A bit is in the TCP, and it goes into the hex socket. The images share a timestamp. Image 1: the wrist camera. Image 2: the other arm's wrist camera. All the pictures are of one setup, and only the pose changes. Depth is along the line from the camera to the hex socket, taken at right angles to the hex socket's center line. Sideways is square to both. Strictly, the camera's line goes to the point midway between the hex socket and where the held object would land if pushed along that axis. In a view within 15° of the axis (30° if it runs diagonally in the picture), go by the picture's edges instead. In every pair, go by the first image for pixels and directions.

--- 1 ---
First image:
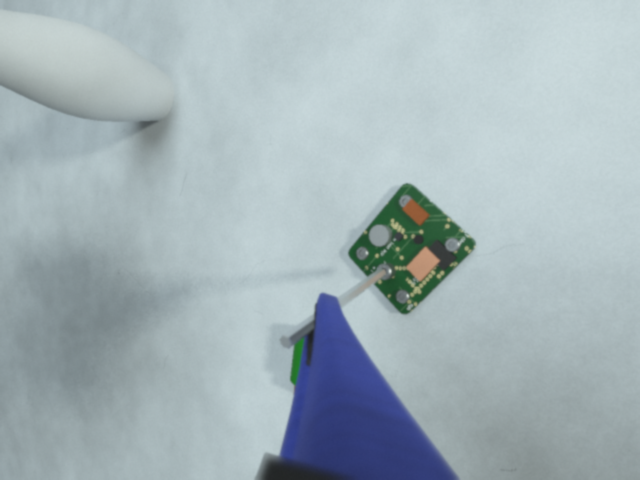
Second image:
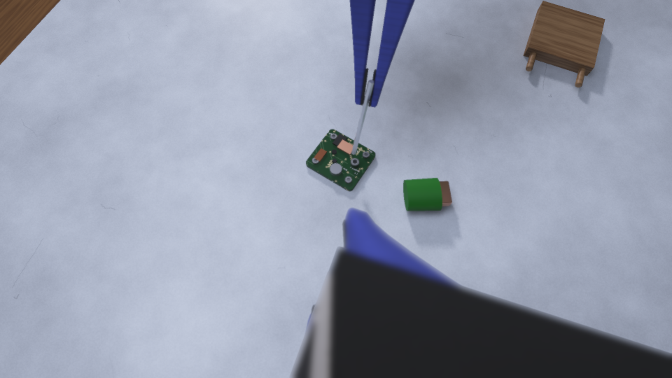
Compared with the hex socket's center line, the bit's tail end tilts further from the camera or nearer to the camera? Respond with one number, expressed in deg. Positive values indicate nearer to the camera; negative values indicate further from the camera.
5

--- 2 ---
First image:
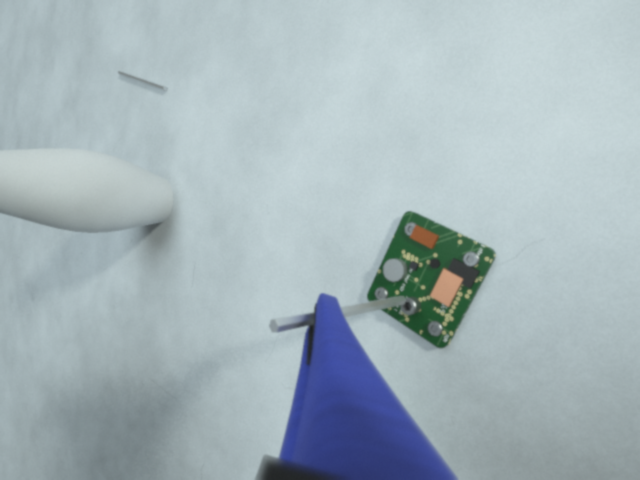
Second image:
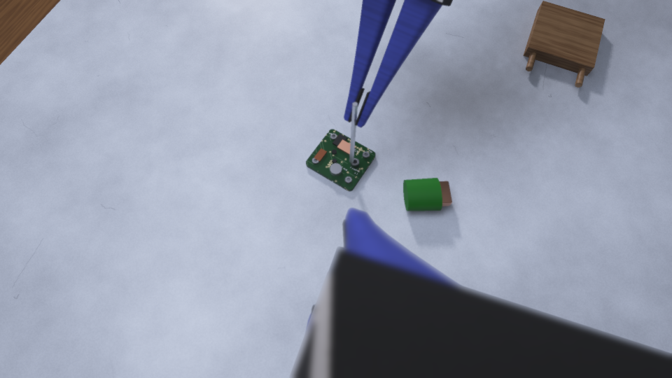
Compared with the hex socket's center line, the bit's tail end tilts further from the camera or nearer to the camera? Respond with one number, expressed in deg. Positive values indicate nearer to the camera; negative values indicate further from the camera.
1

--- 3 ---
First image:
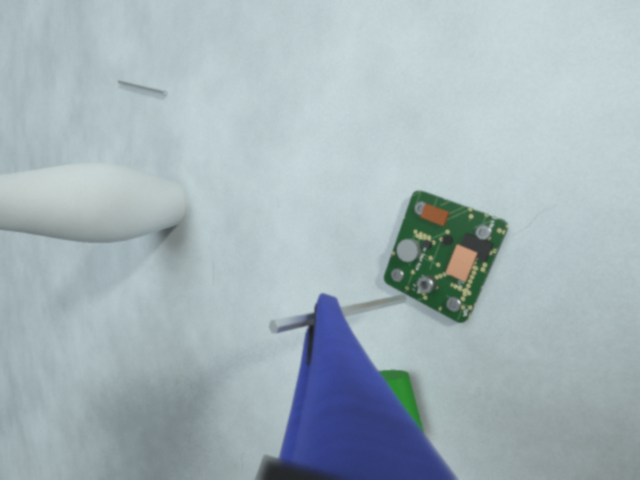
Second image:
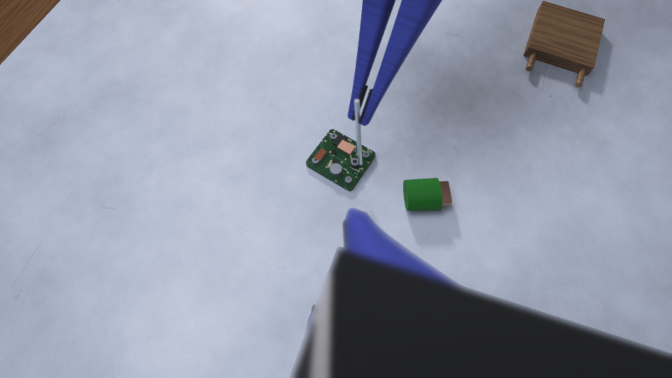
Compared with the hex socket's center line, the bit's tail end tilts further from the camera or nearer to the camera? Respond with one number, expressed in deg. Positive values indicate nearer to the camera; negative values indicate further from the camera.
4

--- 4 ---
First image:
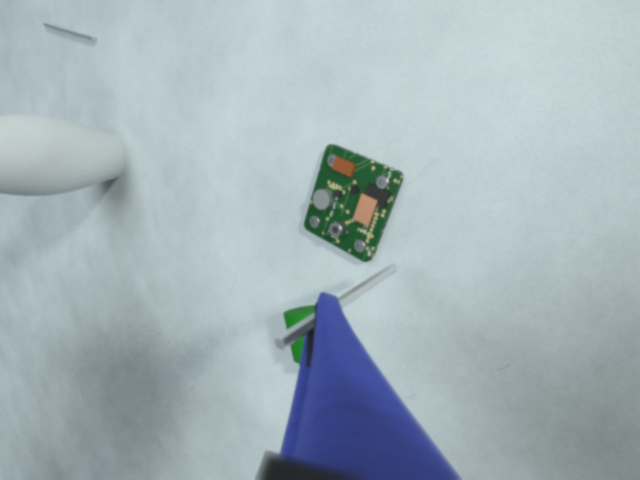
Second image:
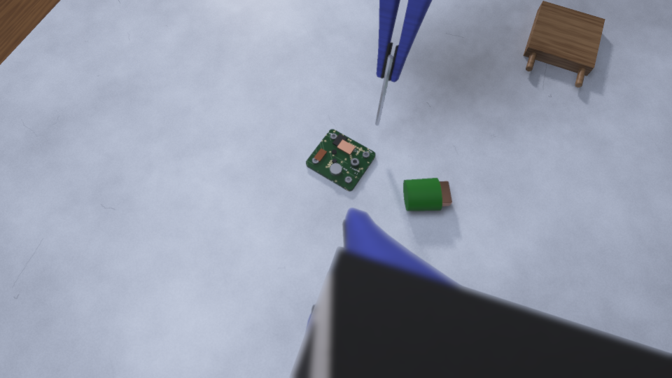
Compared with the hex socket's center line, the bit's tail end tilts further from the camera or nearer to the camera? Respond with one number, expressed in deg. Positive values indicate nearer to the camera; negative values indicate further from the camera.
2
